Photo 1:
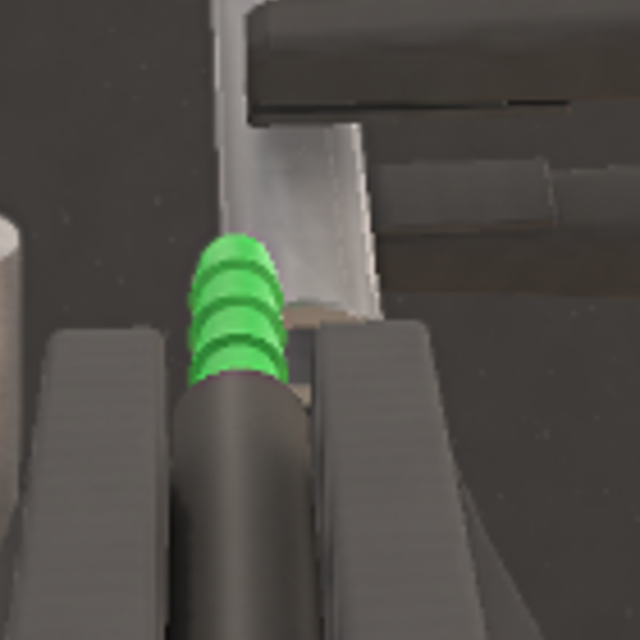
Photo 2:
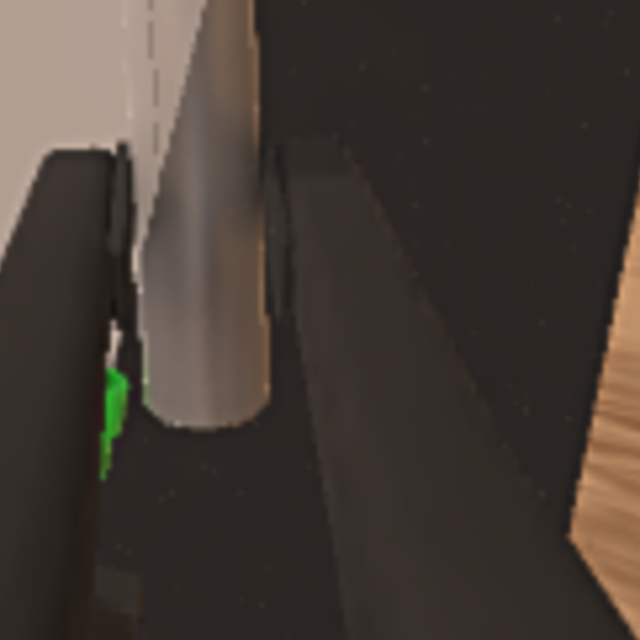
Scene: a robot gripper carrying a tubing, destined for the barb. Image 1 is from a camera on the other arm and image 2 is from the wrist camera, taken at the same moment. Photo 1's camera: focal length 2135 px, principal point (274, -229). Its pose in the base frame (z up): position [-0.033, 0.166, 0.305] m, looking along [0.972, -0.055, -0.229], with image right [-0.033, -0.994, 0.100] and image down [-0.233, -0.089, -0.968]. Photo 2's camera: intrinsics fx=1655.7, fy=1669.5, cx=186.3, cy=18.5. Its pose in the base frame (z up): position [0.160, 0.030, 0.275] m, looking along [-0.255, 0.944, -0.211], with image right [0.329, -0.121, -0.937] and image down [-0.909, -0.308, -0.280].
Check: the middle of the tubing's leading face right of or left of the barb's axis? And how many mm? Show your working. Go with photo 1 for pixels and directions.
Leading end at (305, 356), barb at (235, 266)
Gap along the axis ≈ 3.1 mm
Pushed straight on, it lands at (307, 382)
Its miss has a component of 65.7 px right
Scale that way ≈ 15.5 px/mm
Offset = 65.7 / 15.5 = 4.2 mm
Answer: Right, 4.2 mm

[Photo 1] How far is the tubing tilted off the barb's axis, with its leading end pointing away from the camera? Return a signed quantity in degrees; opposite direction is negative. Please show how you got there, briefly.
Leading end at (305, 356)
20 mm back along its center line: (289, 140)
If it were straight, that would be at (294, 217)
The difference has a component of 84.2 px toward the camera
At about 12.21 px/mm, that's 84.2 / 12.21 = 6.9 mm
Its back end leans asin(6.9 / 20) = 20° that way, so its leading end points away from the camera
Answer: 20

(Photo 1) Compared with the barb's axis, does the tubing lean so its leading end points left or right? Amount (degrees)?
0°

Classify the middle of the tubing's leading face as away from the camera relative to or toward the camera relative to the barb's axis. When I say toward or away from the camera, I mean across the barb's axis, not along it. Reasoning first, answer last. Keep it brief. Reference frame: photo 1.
Photo 1: leading end at (305, 356), barb at (235, 266)
Photo 2: leading end at (207, 399), barb at (103, 378)
Let g be the gap along the axis, d the offset away from photo 1's camera, and s the offset to the right in photo 1
s ≈ 4.2 mm
In photo 1 it looks -6.0 mm out along the axis: 0.47 g - 0.88 d + 0.03 s = -6.0
In photo 2 it looks 1.1 mm out along the axis: 0.89 g + 0.04 d - 0.46 s = 1.1
Solving: g = 3.0 mm, d = 8.6 mm
Answer: Away

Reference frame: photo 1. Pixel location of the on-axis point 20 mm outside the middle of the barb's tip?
(232, 133)

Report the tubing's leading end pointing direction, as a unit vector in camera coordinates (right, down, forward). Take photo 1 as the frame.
[0.05, 0.58, -0.81]

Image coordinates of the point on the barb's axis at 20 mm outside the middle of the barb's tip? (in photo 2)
(171, 173)

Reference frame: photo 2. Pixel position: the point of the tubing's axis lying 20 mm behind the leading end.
(196, 177)

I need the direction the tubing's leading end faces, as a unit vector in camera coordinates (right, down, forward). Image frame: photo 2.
[0.05, 0.96, 0.26]

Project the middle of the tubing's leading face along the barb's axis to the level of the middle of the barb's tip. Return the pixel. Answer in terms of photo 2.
(196, 430)

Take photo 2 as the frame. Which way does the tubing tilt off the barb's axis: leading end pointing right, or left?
Right

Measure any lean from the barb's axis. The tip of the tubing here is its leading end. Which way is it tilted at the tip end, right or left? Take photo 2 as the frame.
right
